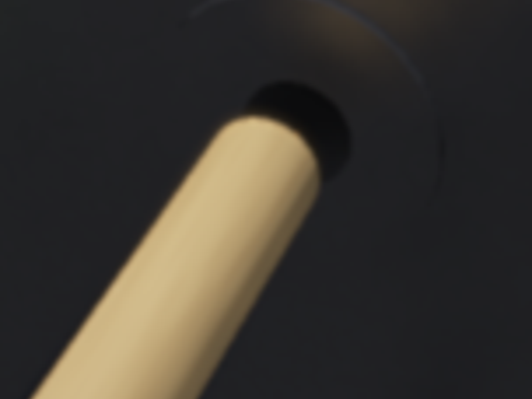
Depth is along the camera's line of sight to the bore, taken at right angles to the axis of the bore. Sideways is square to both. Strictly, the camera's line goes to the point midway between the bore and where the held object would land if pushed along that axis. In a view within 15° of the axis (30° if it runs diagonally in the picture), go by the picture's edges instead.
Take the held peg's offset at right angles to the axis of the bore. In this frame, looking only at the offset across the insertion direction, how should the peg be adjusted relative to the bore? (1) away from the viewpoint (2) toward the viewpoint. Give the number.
1
